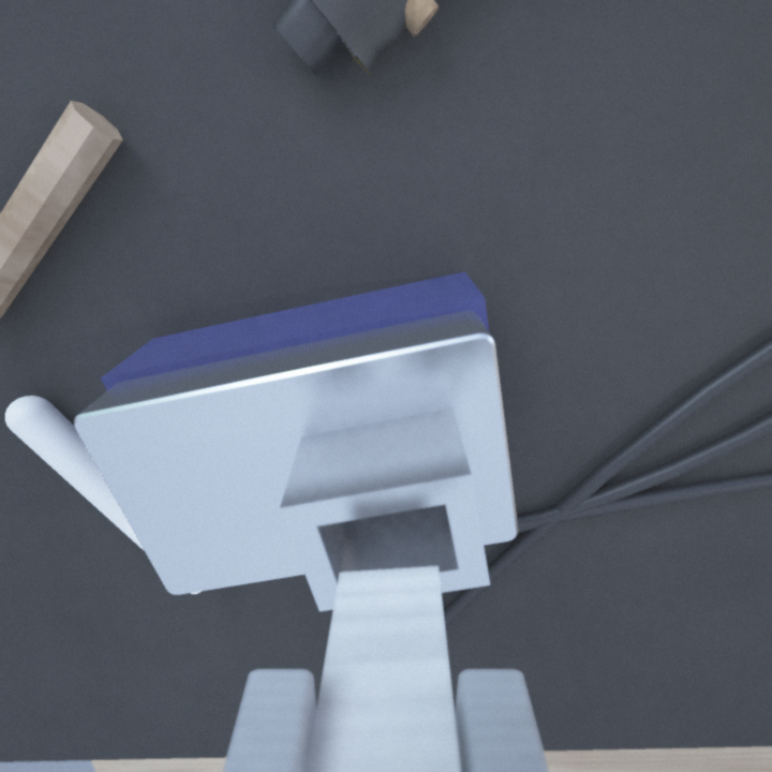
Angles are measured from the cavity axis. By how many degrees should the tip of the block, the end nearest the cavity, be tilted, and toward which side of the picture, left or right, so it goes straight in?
2° to the left

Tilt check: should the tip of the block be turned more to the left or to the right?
left

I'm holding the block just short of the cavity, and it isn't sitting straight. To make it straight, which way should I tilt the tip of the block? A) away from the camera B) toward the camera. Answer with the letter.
B

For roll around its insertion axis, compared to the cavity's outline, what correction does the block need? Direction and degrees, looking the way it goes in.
Counterclockwise 6°
